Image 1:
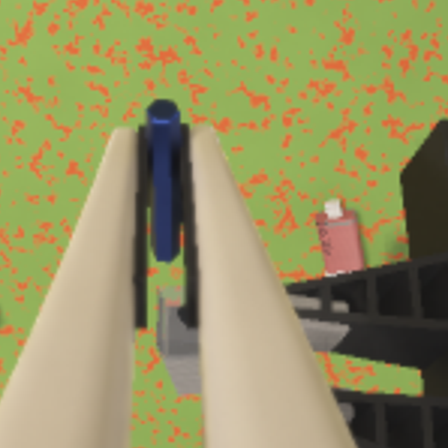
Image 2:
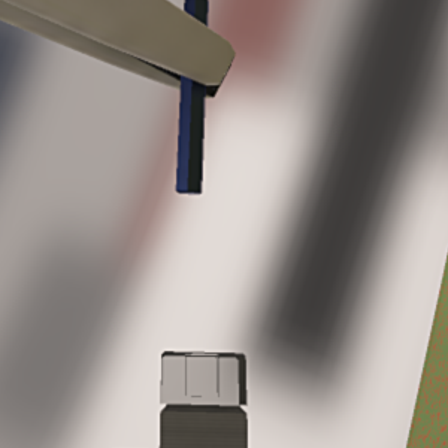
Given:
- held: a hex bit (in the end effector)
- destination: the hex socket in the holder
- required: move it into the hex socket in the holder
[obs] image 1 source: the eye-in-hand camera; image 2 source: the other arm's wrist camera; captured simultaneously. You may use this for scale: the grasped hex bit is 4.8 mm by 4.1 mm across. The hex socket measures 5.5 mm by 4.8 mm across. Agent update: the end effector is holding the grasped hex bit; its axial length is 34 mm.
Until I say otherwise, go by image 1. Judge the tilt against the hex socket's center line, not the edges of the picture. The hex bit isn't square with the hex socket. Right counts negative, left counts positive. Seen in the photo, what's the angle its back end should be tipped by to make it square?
10°
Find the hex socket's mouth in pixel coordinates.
[191, 312]
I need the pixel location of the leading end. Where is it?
[166, 252]
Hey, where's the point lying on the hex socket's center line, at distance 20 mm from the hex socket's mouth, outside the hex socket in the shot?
[171, 255]
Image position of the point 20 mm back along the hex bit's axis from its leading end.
[164, 175]
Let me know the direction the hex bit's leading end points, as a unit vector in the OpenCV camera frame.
[0.13, 0.63, 0.76]
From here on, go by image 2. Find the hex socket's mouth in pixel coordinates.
[201, 354]
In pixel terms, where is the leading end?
[188, 193]
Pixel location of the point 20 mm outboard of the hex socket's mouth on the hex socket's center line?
[201, 220]
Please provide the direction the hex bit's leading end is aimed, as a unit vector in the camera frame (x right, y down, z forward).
[-0.05, 0.96, -0.26]
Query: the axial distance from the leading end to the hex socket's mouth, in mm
24
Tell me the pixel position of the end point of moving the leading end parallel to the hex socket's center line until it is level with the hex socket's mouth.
[187, 354]
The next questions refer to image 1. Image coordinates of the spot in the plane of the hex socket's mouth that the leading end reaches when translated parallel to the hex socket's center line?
[191, 322]
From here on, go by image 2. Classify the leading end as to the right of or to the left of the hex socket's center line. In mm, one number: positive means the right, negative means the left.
-2
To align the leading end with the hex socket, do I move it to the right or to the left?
right
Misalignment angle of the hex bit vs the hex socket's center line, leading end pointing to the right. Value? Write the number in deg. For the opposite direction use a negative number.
-2
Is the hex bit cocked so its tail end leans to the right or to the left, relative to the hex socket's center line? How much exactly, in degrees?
2 degrees right
